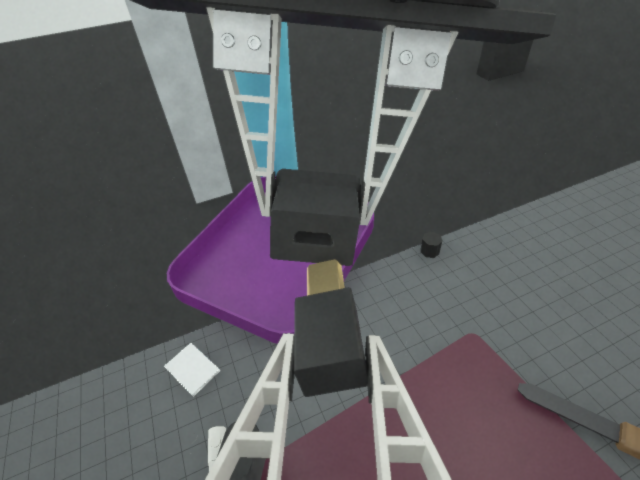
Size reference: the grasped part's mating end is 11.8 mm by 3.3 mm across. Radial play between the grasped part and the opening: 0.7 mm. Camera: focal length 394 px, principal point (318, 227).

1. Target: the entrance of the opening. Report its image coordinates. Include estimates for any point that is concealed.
(313, 239)
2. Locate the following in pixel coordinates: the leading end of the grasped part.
(323, 265)
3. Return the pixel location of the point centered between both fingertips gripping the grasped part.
(331, 342)
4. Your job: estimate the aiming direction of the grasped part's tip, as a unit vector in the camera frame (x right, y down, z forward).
[-0.04, -0.55, 0.83]
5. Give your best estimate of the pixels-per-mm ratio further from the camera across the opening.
2.5
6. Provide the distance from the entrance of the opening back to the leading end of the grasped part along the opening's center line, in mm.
3 mm
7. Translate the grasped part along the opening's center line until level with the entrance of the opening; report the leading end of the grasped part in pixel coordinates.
(323, 260)
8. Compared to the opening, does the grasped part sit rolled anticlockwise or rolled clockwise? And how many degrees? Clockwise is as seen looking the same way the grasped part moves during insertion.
anticlockwise, 18 degrees
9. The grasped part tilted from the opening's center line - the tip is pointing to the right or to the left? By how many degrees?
left, 5 degrees
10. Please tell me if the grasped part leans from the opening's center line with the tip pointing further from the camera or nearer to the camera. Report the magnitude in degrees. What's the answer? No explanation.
0 degrees
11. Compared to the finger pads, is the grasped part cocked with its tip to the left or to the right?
left
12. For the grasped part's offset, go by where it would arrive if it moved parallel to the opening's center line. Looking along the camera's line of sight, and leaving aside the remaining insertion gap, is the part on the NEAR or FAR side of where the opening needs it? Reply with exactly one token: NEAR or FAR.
FAR
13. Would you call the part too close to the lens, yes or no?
No
